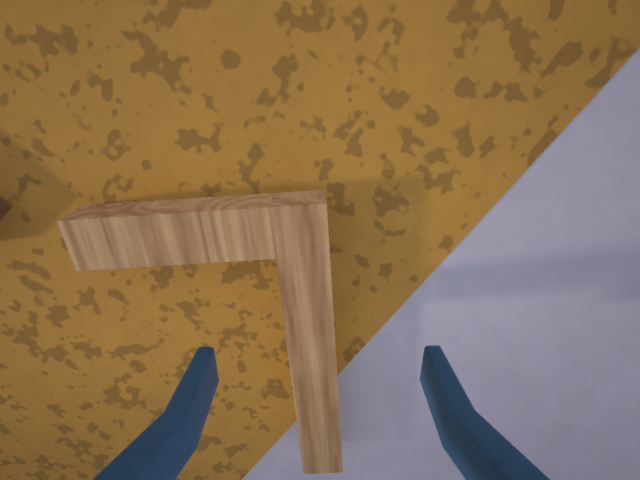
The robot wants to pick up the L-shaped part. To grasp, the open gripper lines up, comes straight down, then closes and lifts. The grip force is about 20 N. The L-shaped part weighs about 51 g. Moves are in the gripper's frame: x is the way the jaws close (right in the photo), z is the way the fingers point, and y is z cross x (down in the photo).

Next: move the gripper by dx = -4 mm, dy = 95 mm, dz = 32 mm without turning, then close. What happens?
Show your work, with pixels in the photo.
Open fingertips: [243, 454] and [380, 453]
Their height above the table: 7 mm
Way in: clear.
The fingers overlap it by 11 mm from their tips.
Width at the pads: 20 mm
Once gripped, the pads press on it head-on.
Weight: about 51 g
Center of mass: [271, 314], 96 mm horizontally from the middle of where it's gripped
The pads can hold that.
Answer: It's held firmly, and lifts cleanly.

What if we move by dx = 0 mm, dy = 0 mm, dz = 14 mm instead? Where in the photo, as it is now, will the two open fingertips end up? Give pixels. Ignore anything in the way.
[225, 340] and [412, 339]

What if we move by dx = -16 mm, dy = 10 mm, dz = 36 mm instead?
[203, 326] and [364, 325]
